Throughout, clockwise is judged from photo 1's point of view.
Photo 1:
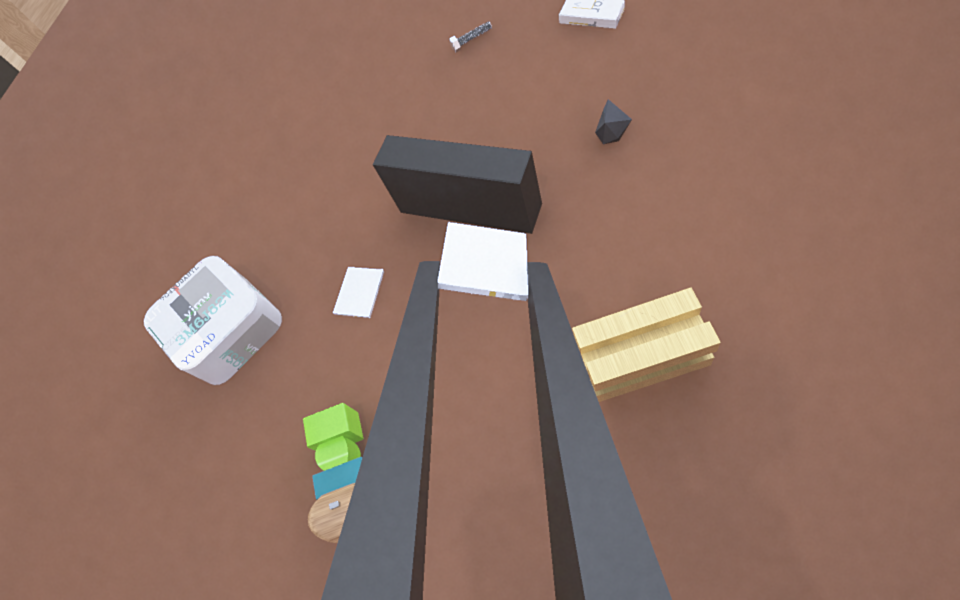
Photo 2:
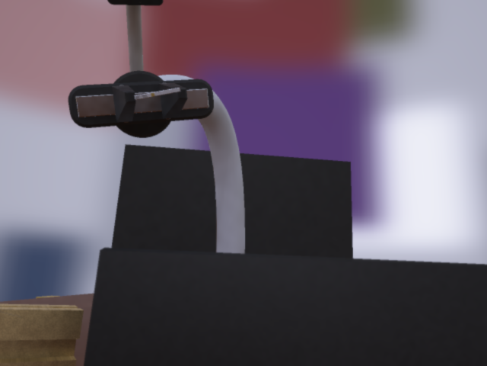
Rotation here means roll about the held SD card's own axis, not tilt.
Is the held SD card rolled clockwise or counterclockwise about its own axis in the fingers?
clockwise
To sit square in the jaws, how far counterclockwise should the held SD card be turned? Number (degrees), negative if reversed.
7.0
